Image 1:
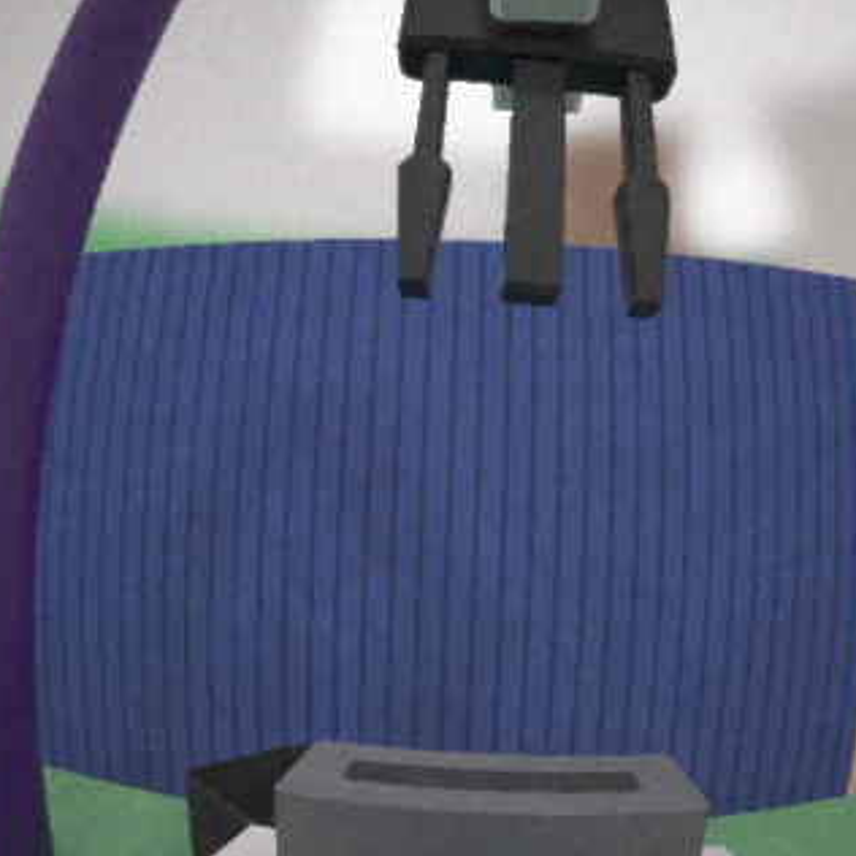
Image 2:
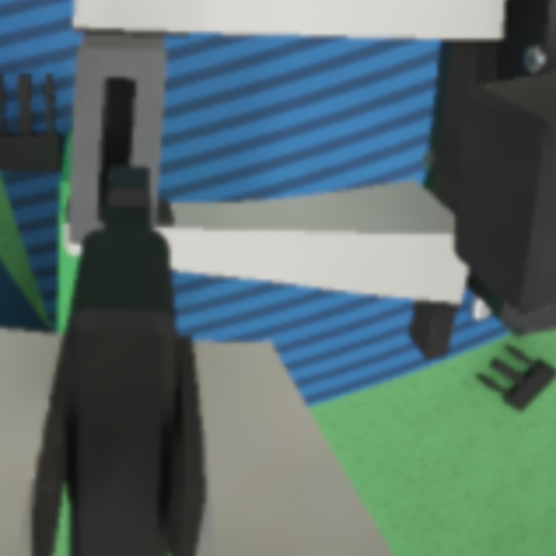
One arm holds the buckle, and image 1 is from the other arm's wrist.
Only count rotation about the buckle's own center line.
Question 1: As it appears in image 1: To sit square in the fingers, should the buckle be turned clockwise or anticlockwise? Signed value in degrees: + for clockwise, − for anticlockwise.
-3

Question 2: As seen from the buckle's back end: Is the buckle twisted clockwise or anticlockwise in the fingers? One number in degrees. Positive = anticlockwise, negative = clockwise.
3
